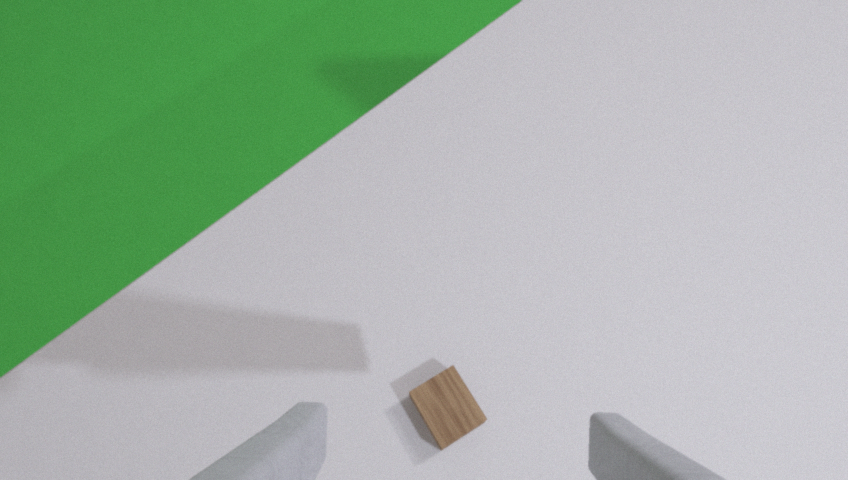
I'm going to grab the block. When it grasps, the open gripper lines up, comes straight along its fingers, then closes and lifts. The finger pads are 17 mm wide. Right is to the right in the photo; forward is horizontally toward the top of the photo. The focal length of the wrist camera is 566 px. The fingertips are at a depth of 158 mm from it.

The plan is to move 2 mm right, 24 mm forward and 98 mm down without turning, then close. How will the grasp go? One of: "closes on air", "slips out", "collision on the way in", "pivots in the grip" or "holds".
holds

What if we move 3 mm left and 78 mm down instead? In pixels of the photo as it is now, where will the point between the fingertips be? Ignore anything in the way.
(438, 459)

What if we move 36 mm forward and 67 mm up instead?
(473, 210)

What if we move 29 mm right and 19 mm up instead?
(579, 429)
